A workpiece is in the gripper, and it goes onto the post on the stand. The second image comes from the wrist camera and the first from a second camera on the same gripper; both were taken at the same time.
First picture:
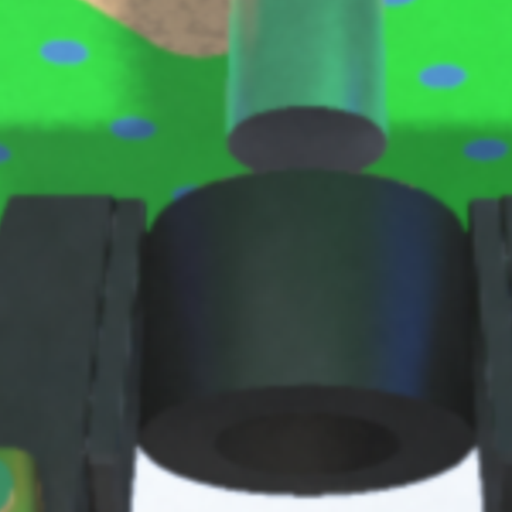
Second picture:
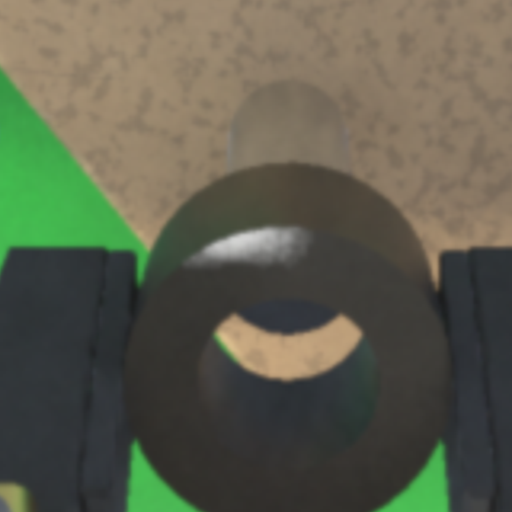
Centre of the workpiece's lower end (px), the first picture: [307, 236]
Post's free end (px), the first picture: [306, 144]
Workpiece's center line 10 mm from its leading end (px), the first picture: [307, 390]
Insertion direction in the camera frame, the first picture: [0.00, -0.83, 0.56]
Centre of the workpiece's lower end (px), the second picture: [287, 302]
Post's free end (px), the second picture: [288, 266]
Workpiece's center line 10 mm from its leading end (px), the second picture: [287, 362]
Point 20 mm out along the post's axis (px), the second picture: [288, 383]
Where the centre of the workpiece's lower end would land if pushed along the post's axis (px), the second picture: [287, 267]
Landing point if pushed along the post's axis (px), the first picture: [307, 143]

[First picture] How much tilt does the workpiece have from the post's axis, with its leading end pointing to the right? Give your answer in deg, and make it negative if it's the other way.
0

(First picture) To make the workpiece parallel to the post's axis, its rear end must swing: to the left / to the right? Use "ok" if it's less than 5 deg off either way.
ok
